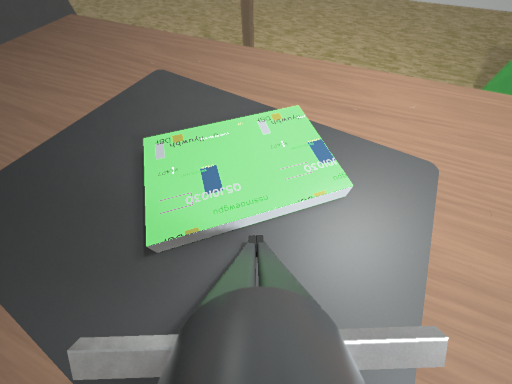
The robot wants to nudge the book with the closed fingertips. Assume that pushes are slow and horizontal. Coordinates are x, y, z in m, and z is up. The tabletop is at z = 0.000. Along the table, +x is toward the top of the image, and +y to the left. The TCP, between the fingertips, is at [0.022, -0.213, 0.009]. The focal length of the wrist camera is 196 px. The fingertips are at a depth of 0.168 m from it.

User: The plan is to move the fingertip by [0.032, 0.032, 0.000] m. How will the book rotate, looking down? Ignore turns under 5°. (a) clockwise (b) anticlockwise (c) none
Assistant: a

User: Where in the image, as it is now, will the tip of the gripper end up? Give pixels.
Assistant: [222, 208]
